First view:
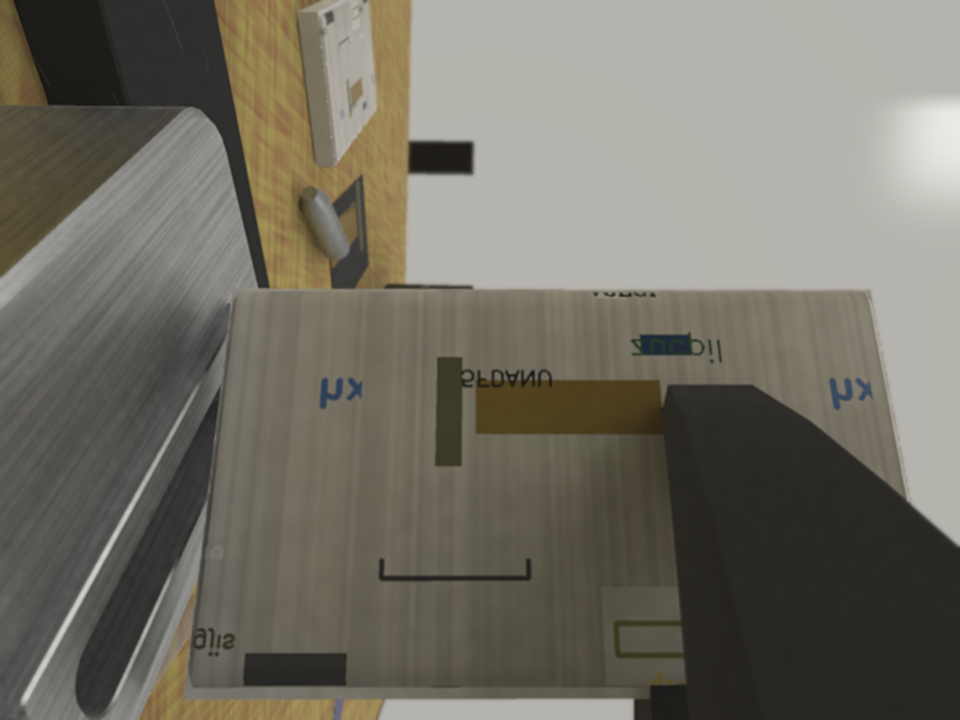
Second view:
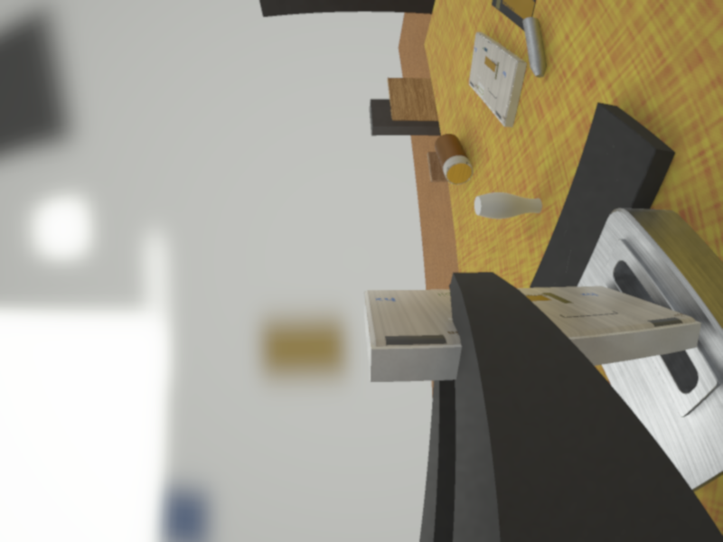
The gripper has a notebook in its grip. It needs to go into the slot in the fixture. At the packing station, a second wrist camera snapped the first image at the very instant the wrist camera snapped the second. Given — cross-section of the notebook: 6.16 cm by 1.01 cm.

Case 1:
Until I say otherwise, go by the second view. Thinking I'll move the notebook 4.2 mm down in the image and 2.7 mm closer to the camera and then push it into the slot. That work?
Not yet. Swing the notebook's tail end 2.8° down in the image, pivoting on its tip. Roll it 33.1° clockwise, as seen from its tail end. Then make that move, and push it straight in.
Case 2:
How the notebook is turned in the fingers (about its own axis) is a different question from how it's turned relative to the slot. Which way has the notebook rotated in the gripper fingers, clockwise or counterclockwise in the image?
Counterclockwise
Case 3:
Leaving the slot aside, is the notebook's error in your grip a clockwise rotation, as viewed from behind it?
No
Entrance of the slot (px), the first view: [185, 499]
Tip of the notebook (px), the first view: [220, 476]
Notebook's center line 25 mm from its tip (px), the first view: [382, 476]
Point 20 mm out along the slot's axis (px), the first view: [318, 503]
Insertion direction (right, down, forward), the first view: [-1.00, -0.02, 0.04]
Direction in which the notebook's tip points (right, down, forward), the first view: [-1.00, 0.00, 0.00]
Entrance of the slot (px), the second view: [653, 321]
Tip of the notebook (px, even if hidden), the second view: [641, 312]
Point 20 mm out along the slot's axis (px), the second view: [616, 328]
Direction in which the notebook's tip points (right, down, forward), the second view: [1.00, 0.00, 0.00]
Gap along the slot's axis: 3.4 mm
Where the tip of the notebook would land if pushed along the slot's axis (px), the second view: [647, 311]
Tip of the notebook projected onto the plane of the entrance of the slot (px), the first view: [198, 475]
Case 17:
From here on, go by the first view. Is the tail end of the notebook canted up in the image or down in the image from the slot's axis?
Up
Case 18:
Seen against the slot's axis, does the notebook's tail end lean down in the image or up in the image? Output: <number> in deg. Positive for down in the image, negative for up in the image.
-1.8
